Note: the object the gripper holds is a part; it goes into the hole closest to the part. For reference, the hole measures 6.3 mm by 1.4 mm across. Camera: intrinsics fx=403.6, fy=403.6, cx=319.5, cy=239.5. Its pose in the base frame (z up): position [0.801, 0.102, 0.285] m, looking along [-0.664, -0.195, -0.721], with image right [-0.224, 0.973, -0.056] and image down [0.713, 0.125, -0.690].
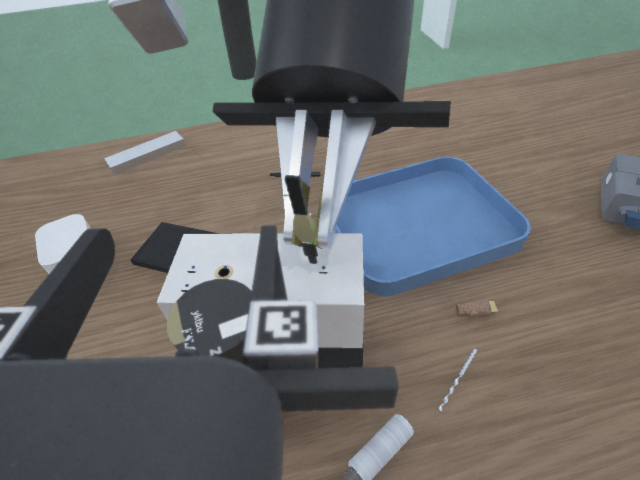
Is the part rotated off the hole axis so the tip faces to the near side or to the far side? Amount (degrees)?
near side, 1°

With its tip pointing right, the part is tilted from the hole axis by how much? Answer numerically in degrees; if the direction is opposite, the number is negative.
5

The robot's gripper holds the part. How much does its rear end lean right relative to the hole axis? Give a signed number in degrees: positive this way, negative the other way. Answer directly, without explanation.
-5

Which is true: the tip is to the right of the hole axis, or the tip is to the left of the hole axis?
left

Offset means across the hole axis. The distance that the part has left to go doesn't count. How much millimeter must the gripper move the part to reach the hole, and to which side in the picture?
5 mm to the right

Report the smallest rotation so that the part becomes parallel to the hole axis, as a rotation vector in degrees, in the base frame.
[-5, -1, 0]

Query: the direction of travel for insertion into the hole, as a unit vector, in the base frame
[0.00, 0.00, -1.00]

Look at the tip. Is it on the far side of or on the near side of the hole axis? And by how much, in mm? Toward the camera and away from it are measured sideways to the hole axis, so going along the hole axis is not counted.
far side, 1 mm

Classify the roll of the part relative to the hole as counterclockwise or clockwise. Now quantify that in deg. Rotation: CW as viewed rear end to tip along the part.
Unclear from this view: probably between 35° clockwise and 0°. I'd look again from closer, or from another side.
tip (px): (313, 263)
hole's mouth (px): (323, 272)
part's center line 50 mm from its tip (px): (295, 192)
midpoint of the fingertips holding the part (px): (307, 246)
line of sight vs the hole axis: 39°
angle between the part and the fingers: 56°
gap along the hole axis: 8 mm
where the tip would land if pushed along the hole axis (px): (314, 272)
